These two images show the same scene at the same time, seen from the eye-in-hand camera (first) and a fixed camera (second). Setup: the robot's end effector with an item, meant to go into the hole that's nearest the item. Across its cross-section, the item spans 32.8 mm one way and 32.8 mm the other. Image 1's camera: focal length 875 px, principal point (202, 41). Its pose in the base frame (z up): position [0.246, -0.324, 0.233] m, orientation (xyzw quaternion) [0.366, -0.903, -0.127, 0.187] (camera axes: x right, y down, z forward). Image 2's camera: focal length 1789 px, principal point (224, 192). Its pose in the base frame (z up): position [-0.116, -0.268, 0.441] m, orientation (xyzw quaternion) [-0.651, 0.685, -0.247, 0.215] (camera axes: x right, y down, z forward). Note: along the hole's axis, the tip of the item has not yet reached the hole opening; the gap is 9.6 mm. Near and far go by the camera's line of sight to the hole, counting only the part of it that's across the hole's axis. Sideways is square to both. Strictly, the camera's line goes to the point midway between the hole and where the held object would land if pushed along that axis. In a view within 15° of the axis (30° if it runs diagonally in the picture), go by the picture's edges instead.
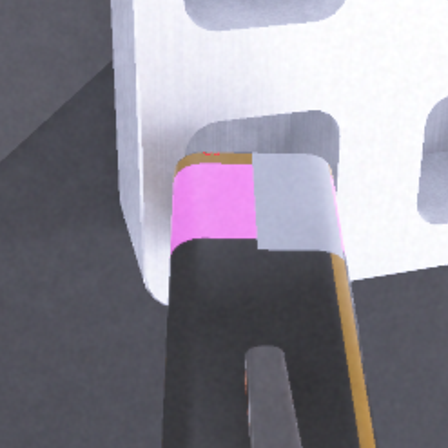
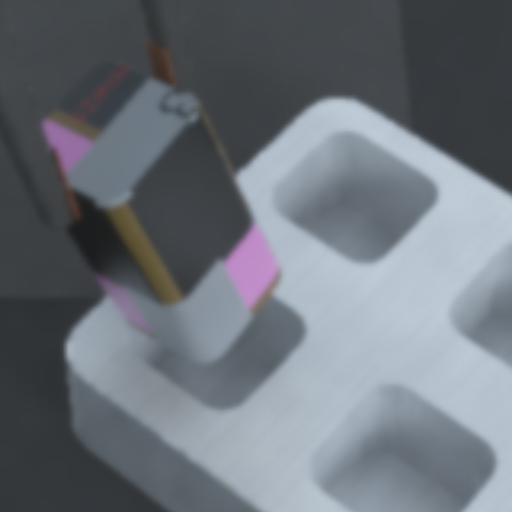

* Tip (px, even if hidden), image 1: (250, 207)
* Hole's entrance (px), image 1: (263, 186)
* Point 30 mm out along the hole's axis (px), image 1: (310, 265)
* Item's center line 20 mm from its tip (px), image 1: (254, 281)
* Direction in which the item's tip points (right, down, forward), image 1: [0.00, -0.57, 0.82]
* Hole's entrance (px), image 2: (216, 333)
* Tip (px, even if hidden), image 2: (202, 293)
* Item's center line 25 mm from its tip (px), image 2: (169, 236)
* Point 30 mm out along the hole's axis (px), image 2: (219, 261)
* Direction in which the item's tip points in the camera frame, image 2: [0.30, 0.58, 0.76]
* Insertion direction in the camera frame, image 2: [-0.03, 0.62, 0.79]
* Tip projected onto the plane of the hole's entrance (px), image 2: (201, 315)
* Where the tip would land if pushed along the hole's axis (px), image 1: (237, 184)

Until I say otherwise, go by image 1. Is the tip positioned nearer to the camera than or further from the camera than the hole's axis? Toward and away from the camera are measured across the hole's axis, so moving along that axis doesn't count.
Nearer

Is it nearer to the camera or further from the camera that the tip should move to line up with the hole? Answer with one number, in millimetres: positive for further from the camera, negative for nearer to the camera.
4.0

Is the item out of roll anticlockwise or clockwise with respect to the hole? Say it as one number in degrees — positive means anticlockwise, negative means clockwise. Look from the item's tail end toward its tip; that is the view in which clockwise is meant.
0

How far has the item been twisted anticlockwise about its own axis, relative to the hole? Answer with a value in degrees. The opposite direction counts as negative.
0

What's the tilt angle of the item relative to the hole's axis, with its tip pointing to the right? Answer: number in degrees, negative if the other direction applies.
18

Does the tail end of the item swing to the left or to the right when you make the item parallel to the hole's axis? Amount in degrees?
18° right

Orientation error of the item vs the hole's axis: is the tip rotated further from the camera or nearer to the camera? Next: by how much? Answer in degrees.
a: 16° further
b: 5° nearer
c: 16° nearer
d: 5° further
b

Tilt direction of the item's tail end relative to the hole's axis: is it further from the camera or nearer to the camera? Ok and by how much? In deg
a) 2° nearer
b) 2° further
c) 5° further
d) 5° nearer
c

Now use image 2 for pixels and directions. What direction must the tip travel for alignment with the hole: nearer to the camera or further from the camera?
Nearer

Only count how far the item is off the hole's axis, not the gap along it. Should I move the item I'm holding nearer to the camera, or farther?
I should move it nearer.

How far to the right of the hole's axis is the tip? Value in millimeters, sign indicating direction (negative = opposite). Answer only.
-3.9

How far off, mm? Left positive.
3.9 mm

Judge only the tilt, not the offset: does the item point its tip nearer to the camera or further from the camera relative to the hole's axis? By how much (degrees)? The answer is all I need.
1° further

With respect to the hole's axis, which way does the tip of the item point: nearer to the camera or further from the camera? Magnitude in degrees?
1° further
